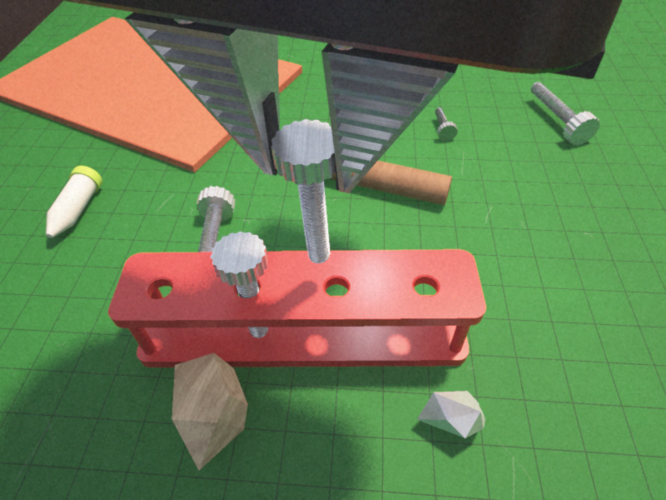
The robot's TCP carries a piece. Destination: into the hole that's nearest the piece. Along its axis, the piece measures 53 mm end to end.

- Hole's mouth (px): (336, 286)
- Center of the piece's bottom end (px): (319, 255)
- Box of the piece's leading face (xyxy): [308, 247, 329, 264]
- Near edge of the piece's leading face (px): (319, 264)
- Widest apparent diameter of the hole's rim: 25 px
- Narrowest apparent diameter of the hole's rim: 20 px
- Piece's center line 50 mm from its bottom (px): (306, 148)
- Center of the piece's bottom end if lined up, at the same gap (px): (335, 262)
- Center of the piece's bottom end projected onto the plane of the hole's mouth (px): (320, 280)
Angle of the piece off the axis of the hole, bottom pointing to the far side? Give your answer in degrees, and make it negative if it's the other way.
3
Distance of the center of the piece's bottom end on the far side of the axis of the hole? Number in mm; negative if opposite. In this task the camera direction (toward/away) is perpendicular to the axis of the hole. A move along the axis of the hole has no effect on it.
3
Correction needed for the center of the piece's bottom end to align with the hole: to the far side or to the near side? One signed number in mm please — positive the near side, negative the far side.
3
